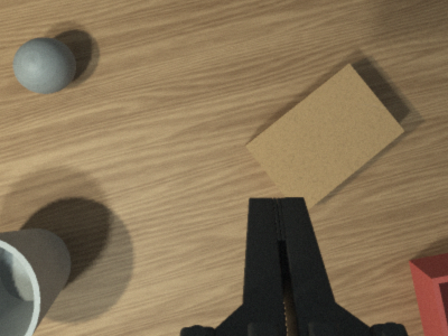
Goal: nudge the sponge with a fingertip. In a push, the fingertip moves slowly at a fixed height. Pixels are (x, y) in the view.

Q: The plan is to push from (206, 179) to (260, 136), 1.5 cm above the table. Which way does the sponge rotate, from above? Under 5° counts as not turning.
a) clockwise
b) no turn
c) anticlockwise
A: a
